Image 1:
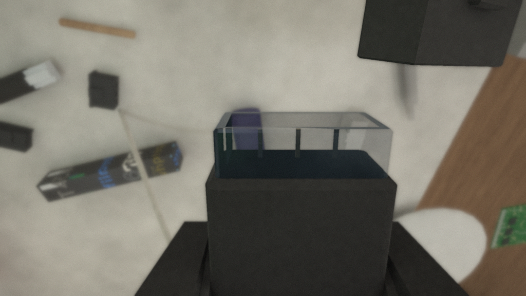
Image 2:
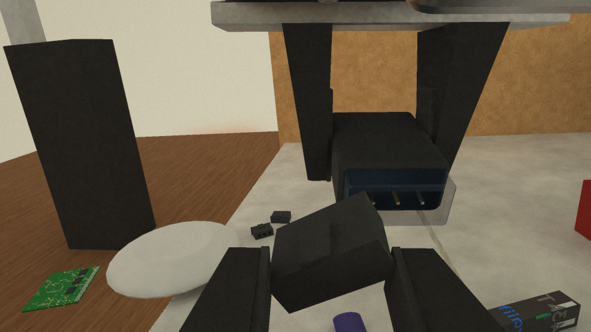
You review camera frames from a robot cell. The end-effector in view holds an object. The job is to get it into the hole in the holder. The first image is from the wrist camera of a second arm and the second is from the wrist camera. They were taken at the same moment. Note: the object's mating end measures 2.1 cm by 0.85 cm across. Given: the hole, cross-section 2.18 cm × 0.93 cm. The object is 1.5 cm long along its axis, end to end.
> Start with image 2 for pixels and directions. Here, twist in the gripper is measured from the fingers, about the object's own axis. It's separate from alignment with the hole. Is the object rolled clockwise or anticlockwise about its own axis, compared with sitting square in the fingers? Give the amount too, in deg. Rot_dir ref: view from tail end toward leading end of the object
Anticlockwise, 31°

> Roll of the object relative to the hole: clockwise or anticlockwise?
Anticlockwise

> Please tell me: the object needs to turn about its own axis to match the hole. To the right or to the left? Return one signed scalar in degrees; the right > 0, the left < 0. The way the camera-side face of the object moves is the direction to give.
31

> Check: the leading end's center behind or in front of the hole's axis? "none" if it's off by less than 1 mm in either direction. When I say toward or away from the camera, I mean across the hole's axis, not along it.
In front

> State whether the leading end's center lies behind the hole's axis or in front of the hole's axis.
In front

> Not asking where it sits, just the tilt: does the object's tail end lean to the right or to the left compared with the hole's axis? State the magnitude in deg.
Left, 3°

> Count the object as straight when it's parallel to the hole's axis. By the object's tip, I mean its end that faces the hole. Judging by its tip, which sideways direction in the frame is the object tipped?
Right

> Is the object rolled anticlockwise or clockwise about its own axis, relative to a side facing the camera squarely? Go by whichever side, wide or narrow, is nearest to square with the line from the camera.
Anticlockwise

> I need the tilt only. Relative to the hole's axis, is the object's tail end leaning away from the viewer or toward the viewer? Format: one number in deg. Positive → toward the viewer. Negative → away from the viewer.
3
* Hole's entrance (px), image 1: (298, 119)
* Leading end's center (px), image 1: (432, 63)
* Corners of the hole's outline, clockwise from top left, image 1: (231, 113), (359, 113), (379, 126), (225, 126)
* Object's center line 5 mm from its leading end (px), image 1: (441, 24)
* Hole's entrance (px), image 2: (399, 207)
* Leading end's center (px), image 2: (328, 223)
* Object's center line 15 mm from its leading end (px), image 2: (329, 278)
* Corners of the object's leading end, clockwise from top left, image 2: (276, 228), (364, 189), (382, 218), (296, 253)
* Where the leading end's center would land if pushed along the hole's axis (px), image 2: (325, 199)
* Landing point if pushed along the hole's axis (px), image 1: (423, 123)
